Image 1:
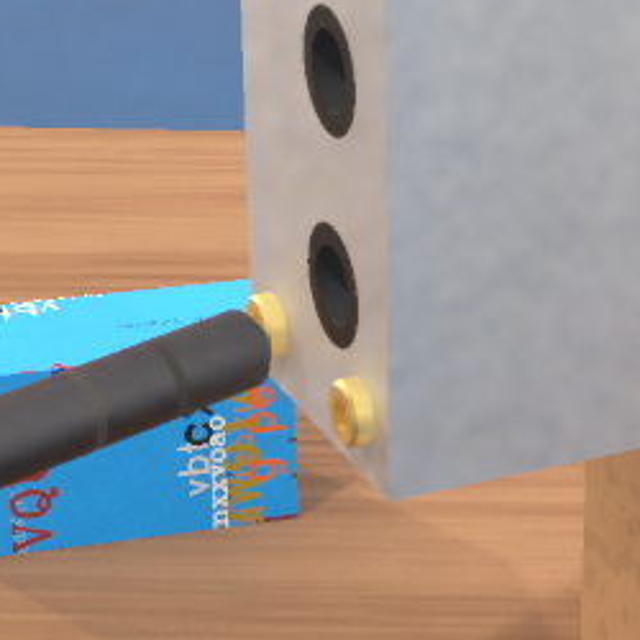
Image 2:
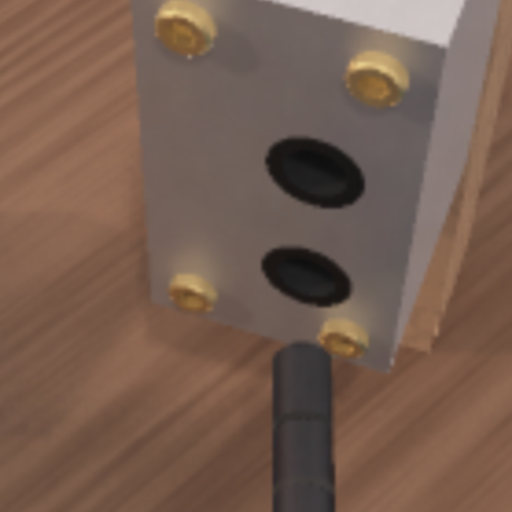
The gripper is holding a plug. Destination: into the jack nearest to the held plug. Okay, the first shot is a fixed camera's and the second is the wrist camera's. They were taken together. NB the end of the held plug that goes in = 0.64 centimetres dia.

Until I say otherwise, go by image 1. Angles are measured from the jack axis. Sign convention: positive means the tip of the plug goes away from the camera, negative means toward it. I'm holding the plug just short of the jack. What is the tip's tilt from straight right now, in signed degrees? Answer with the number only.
17
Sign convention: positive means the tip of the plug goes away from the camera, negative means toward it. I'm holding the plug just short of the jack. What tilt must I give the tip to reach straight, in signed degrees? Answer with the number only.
-17
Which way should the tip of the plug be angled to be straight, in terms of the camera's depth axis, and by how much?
Toward the camera, 17°
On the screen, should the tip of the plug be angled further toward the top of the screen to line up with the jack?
No
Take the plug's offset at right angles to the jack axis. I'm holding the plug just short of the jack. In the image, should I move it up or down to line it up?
up
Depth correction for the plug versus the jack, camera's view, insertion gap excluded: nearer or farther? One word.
farther
